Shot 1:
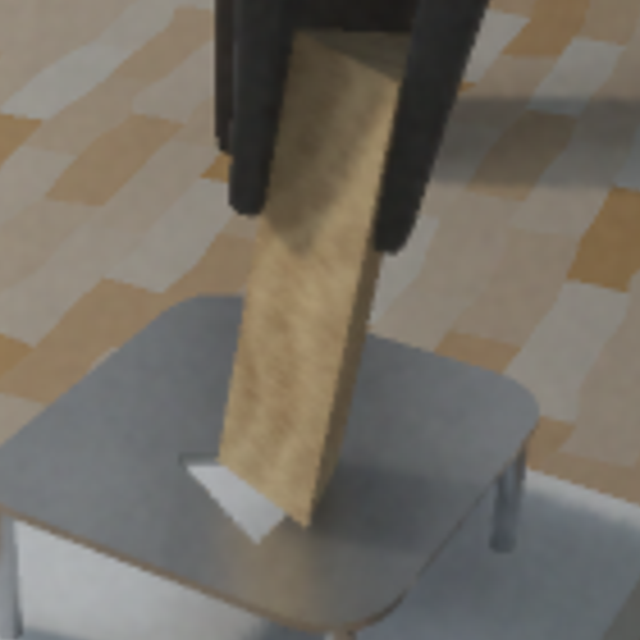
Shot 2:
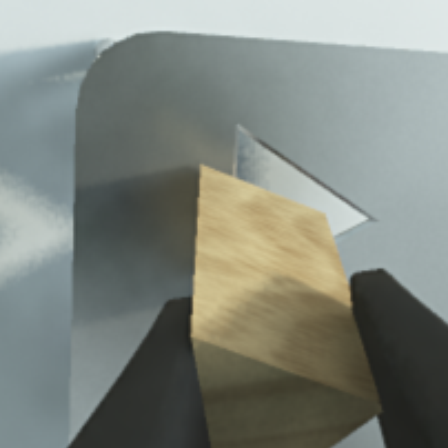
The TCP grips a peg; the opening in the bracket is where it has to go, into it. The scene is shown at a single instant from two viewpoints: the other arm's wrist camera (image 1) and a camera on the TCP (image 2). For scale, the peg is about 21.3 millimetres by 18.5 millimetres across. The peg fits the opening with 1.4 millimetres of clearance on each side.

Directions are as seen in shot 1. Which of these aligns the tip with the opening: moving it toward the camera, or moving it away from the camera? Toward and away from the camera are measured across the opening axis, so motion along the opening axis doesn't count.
away
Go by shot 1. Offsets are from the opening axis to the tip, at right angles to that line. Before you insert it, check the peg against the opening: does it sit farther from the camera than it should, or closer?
Closer
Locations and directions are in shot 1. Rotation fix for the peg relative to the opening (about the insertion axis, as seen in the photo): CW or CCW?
CW
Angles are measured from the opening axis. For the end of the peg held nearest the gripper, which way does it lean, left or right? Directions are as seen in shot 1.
right
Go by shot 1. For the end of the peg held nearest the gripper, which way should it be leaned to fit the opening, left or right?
left
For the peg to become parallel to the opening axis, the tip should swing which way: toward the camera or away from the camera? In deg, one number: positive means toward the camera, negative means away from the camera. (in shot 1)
-1
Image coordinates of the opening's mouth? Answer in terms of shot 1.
(256, 484)
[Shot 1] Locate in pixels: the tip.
(287, 482)
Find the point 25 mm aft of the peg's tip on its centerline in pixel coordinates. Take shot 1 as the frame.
(312, 354)
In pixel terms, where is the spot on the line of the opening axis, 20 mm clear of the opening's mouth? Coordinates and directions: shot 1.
(259, 383)
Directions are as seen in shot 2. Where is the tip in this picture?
(249, 224)
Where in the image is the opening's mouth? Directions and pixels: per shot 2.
(280, 216)
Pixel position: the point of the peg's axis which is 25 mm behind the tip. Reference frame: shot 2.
(254, 271)
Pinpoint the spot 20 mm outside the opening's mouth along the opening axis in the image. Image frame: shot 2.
(301, 241)
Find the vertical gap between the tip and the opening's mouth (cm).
0.15
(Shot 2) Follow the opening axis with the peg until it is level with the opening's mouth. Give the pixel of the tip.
(248, 222)
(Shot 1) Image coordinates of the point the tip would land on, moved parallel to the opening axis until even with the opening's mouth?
(287, 489)
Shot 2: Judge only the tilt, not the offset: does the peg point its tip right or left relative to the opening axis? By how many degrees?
6° right
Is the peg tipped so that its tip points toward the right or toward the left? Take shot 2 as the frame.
Its tip points toward the right.
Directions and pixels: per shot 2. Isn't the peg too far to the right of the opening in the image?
No
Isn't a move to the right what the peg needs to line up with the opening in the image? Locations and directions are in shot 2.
Yes
